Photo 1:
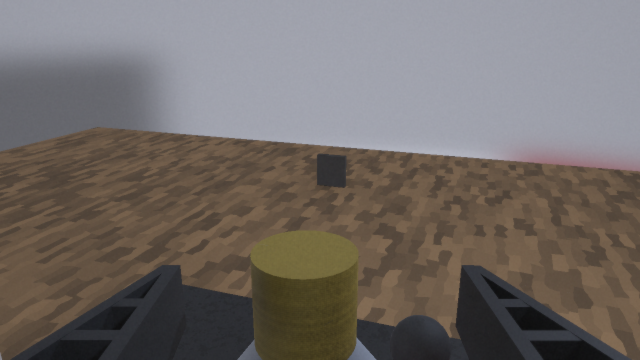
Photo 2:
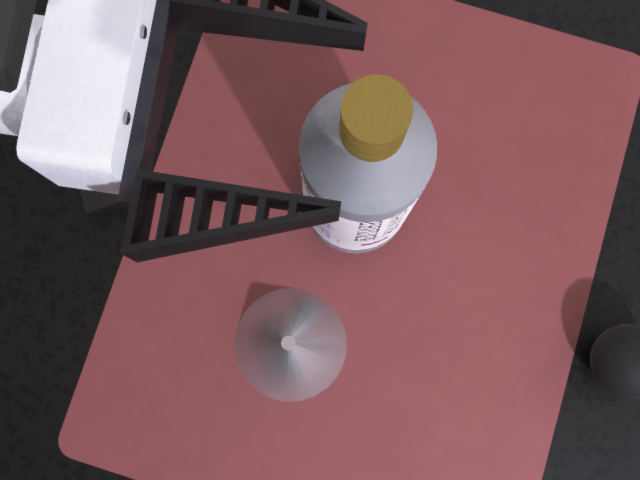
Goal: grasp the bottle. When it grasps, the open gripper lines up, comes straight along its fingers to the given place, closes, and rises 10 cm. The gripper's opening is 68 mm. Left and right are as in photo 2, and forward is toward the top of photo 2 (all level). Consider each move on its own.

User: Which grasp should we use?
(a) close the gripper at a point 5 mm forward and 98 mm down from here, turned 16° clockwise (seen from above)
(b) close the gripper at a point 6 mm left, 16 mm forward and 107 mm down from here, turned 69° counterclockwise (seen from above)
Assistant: (a)

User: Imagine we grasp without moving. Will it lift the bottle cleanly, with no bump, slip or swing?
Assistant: No

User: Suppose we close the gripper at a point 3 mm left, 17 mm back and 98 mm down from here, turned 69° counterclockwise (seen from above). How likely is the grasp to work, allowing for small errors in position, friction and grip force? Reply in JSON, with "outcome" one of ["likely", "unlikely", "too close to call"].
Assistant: {"outcome": "unlikely"}

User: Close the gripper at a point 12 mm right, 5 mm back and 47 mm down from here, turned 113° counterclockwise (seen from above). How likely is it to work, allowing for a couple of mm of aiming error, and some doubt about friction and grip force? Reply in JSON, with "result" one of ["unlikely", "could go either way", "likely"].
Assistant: {"result": "likely"}

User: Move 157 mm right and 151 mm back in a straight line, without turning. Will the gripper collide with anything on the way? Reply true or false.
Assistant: true
